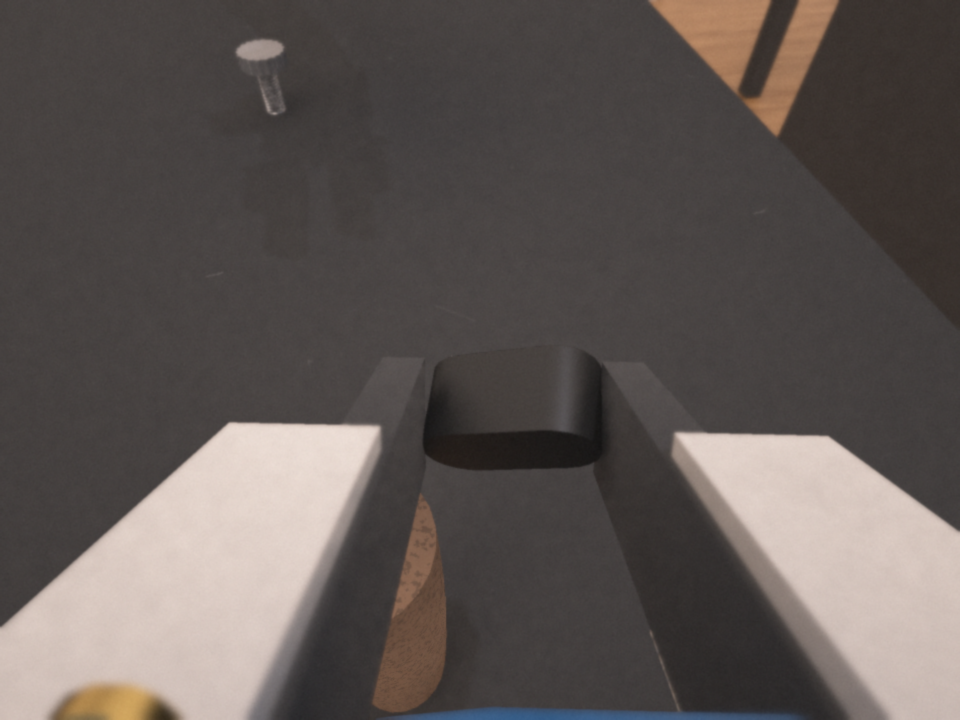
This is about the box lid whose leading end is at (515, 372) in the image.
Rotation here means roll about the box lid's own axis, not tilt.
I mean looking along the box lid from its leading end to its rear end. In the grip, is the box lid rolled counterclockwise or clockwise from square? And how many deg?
22° clockwise

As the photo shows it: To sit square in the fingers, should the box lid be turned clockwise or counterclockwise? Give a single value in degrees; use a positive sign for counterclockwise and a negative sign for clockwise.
-22
